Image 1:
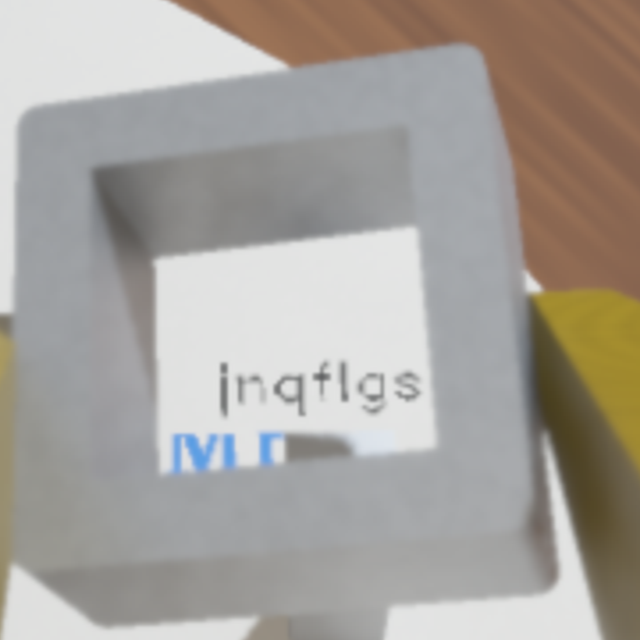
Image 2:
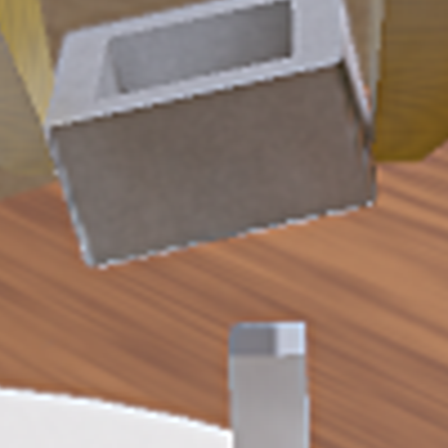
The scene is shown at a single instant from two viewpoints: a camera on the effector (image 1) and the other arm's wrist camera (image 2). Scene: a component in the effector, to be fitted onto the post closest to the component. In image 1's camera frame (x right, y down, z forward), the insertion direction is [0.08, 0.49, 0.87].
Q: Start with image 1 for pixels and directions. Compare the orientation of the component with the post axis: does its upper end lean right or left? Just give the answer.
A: left

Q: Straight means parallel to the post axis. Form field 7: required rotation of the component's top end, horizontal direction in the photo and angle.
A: Right, 12°

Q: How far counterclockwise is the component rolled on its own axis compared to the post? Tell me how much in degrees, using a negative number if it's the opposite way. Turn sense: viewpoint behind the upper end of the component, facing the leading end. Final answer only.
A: +1

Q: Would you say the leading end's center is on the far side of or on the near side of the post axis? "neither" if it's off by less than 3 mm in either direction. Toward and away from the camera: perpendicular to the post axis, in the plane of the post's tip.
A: neither

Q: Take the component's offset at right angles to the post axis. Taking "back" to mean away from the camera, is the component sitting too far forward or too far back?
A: too far back
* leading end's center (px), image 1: (305, 382)
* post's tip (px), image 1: (341, 485)
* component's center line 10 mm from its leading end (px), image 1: (262, 315)
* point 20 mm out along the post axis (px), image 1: (349, 368)
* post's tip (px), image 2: (267, 338)
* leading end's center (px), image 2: (235, 183)
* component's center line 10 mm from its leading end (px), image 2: (204, 71)
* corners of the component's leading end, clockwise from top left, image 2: (105, 163), (368, 104), (380, 205), (85, 271)
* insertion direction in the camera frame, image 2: [-0.02, 0.90, 0.43]
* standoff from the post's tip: 14 mm
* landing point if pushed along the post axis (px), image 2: (243, 332)
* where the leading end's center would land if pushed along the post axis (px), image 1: (304, 461)

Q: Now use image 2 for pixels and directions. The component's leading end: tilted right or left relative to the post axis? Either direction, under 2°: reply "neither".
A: right

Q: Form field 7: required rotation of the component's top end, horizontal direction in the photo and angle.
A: Right, 12°
